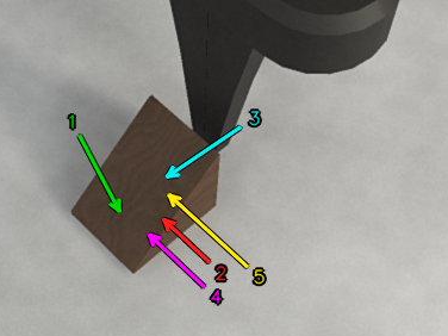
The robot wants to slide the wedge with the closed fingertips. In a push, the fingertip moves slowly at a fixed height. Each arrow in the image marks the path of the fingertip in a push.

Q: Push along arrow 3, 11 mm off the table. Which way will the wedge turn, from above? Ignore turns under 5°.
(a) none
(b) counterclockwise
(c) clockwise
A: a
